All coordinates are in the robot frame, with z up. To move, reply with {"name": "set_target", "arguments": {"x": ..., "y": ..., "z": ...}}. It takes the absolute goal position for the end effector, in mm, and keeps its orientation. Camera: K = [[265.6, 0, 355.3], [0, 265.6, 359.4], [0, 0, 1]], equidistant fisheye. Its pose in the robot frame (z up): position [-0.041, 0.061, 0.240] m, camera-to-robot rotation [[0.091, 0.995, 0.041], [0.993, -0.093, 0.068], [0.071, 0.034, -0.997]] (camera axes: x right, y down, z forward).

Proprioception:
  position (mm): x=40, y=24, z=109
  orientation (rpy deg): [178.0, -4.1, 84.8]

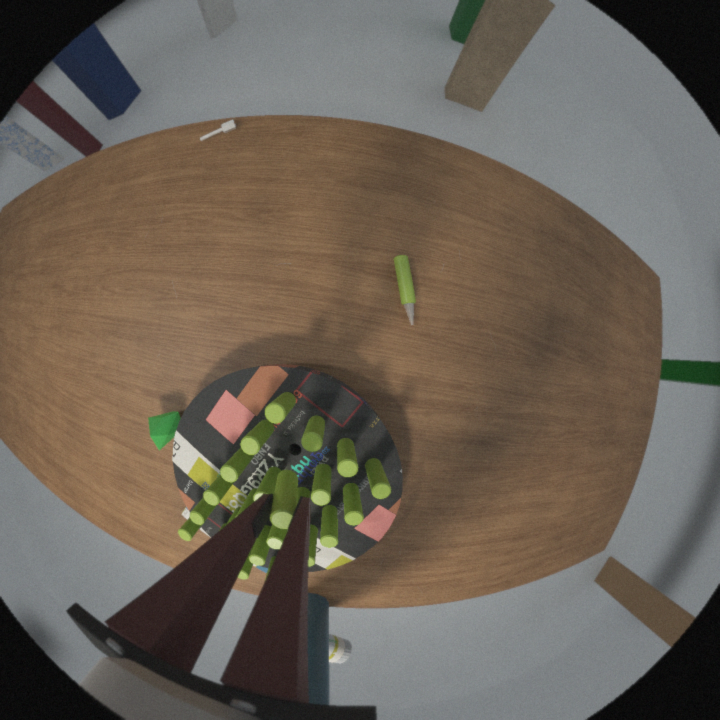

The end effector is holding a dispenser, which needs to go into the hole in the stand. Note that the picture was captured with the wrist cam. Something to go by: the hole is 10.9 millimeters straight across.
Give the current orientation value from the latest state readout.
[178.0, -4.1, 84.8]
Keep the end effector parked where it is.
{"name": "set_target", "arguments": {"x": 40, "y": 24, "z": 109}}
